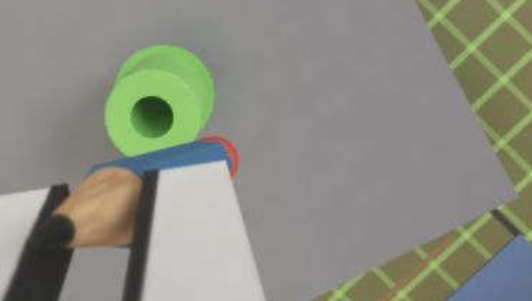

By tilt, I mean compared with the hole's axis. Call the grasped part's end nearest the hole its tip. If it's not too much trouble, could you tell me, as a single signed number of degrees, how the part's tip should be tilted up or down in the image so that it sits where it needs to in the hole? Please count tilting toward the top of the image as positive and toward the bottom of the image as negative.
+12°

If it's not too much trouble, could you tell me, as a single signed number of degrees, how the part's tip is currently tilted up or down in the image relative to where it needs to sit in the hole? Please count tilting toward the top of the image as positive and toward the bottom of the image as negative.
-12°

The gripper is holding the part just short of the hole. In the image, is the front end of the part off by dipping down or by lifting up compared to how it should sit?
down

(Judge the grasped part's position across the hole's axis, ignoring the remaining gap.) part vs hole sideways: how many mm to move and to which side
15.0 mm, left

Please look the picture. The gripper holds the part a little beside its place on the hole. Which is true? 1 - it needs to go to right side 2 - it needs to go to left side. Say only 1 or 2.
2

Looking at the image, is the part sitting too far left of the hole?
No

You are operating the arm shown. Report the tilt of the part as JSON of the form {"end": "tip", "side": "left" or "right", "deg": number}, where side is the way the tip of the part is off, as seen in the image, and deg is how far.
{"end": "tip", "side": "right", "deg": 6}

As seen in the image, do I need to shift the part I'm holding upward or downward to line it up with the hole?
upward

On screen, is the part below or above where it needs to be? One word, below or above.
below
